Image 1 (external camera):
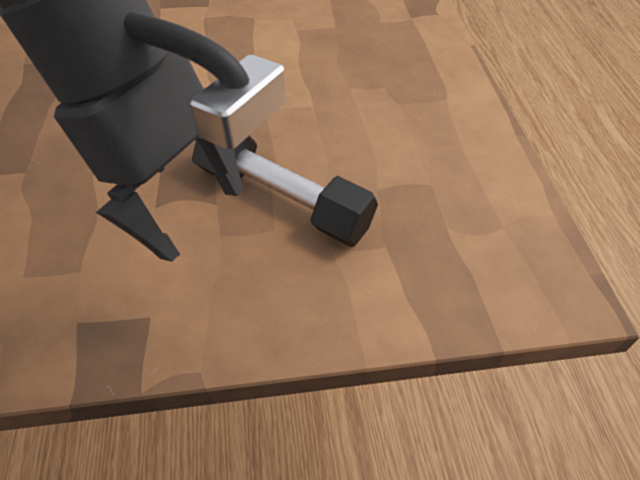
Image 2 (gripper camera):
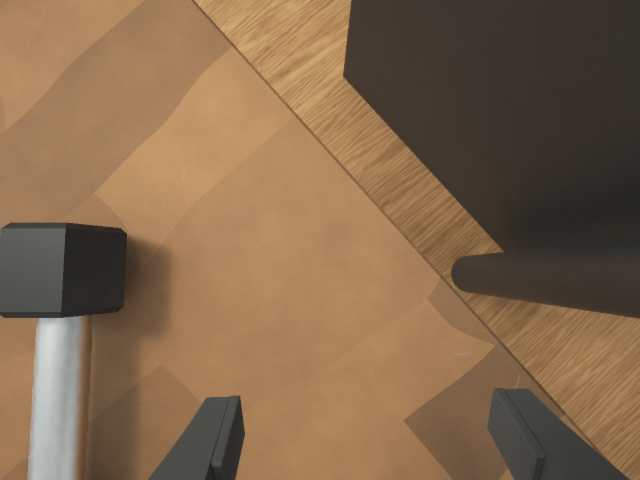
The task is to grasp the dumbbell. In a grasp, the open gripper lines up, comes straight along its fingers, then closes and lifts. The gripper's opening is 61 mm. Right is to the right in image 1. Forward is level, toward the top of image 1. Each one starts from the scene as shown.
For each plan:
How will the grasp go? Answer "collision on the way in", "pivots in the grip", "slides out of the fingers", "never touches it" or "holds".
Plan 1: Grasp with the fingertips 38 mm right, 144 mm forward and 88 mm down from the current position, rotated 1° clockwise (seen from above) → slides out of the fingers
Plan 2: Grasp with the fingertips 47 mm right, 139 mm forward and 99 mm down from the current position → holds
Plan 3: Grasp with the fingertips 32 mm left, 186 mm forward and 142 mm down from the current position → collision on the way in
